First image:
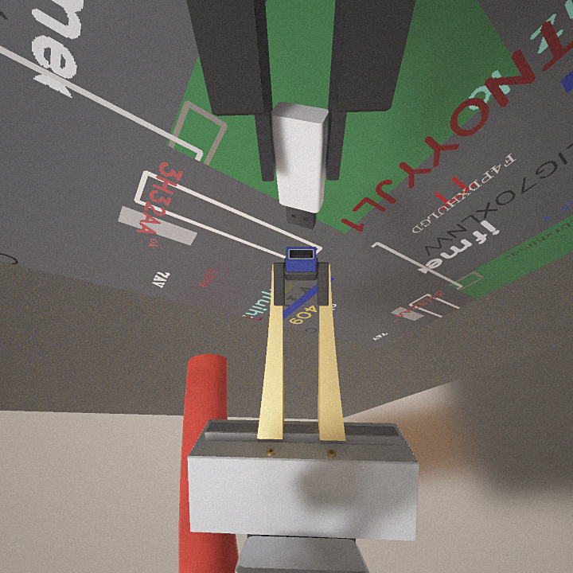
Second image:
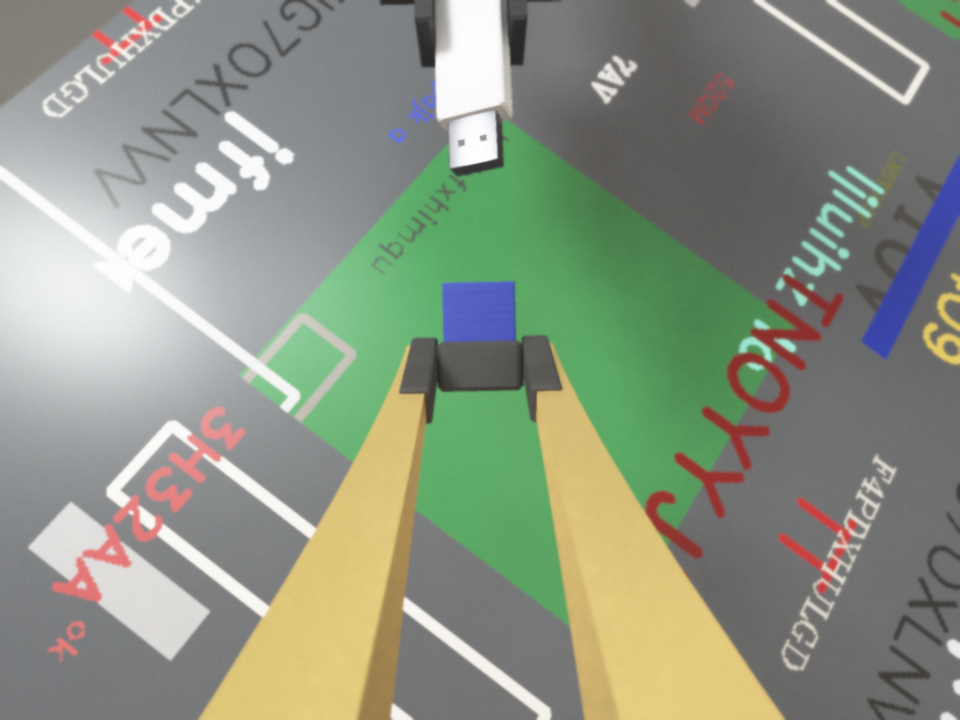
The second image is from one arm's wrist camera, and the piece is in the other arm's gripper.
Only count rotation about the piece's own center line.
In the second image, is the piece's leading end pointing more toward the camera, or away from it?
toward

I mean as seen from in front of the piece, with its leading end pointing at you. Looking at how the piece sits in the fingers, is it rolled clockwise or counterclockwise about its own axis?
counterclockwise

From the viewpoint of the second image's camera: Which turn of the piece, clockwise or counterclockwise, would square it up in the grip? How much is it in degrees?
clockwise, 20°

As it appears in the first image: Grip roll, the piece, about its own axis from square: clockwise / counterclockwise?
clockwise
